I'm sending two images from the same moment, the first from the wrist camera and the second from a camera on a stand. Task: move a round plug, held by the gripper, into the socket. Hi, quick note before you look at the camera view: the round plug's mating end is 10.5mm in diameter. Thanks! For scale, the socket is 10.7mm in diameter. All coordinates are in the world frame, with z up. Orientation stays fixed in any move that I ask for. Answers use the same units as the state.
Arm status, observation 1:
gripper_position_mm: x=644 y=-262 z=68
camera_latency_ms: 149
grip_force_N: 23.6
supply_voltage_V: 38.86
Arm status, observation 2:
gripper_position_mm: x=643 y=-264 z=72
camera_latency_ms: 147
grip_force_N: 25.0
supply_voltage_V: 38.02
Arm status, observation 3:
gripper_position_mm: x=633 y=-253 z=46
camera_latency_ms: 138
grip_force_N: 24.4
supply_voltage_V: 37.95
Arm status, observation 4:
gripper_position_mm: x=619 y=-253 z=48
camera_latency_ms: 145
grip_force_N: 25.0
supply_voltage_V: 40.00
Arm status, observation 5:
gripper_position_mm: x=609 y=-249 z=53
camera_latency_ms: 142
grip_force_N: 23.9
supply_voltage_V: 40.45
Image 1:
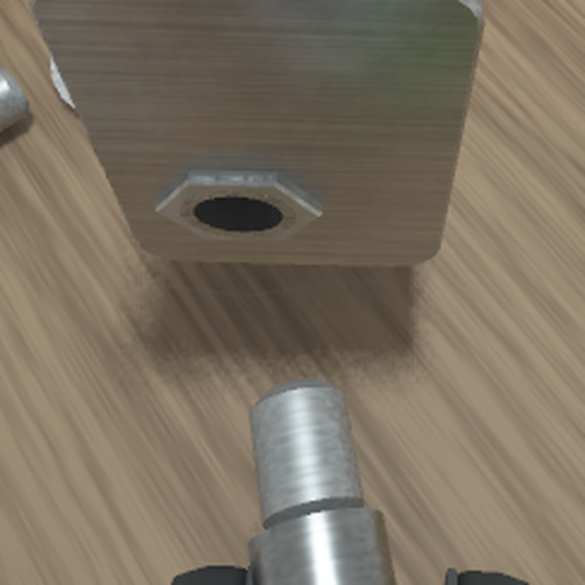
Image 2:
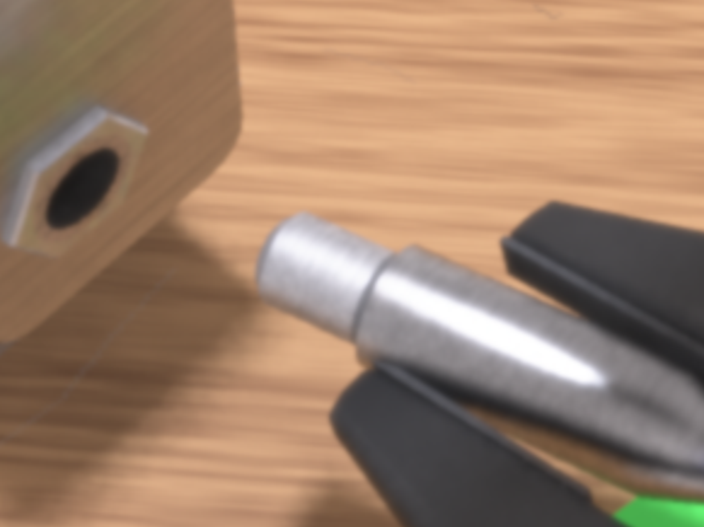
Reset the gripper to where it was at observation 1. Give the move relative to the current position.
x=35 y=-13 z=15

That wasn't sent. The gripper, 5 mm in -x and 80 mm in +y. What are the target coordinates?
x=604 y=-169 z=53

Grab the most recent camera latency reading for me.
142 ms
